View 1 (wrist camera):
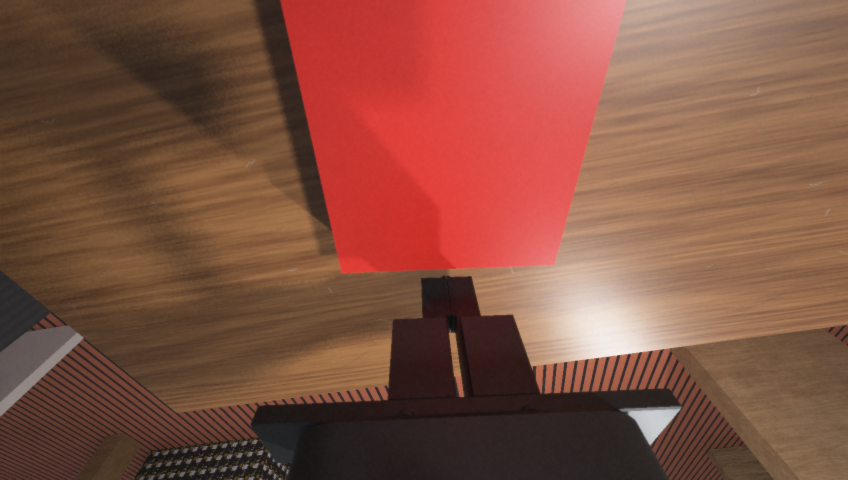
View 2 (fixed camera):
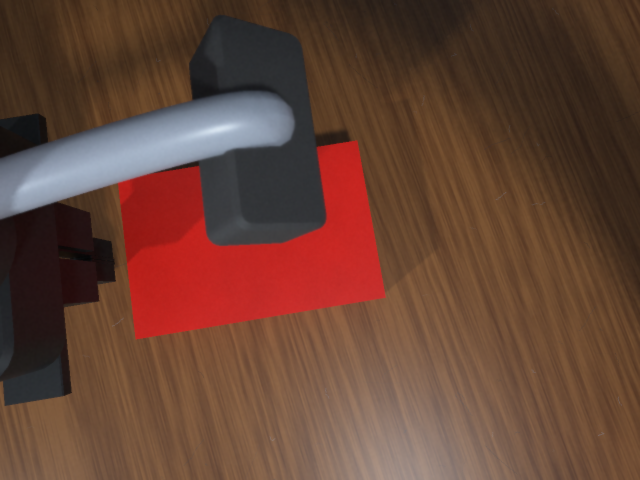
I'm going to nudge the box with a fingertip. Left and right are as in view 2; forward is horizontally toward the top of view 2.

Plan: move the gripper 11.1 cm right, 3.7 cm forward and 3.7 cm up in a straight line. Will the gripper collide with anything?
Yes
